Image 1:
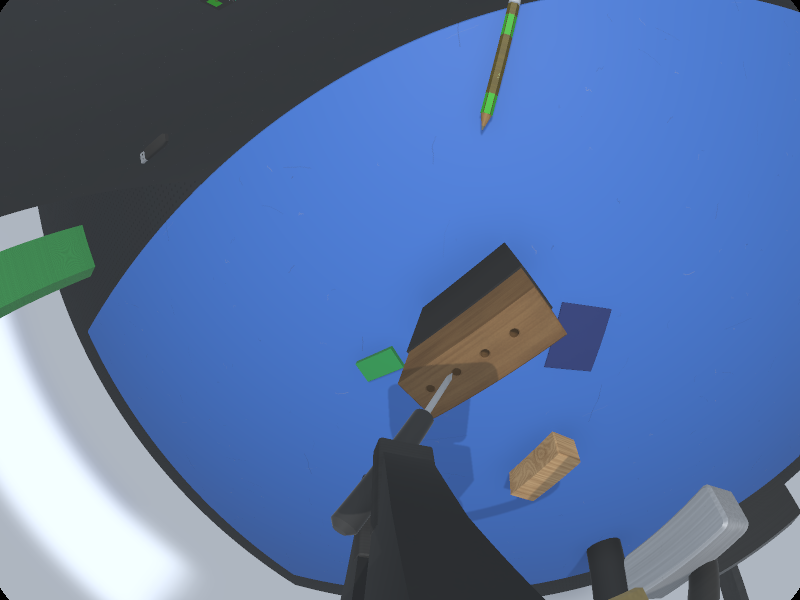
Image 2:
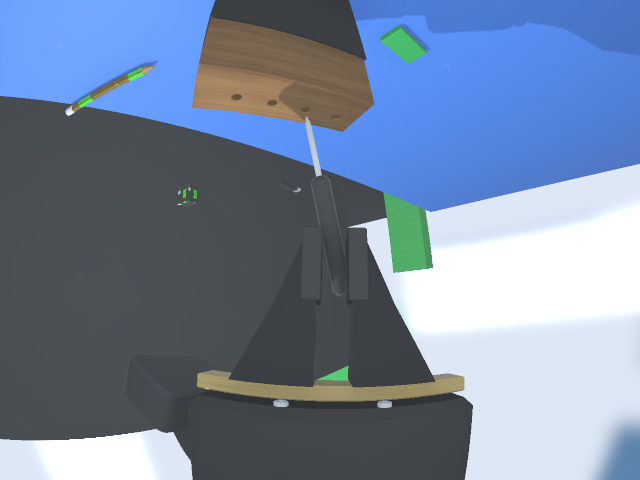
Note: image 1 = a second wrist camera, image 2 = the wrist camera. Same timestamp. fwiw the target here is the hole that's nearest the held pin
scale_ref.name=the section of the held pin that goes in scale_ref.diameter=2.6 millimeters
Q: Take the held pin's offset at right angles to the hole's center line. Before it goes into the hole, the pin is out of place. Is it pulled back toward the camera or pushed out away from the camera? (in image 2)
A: Pushed out
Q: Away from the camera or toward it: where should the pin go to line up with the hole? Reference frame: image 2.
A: Toward it
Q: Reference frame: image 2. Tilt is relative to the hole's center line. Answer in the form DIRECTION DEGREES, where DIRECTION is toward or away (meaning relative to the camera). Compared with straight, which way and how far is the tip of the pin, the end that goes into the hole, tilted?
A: toward 15
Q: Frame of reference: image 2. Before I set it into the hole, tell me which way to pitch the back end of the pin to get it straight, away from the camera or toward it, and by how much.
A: Toward the camera by 15°
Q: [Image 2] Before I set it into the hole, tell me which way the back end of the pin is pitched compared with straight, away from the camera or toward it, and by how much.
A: Away from the camera by 15°
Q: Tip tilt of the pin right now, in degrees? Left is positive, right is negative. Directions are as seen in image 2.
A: +7°
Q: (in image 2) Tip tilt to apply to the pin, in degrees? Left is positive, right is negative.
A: -7°
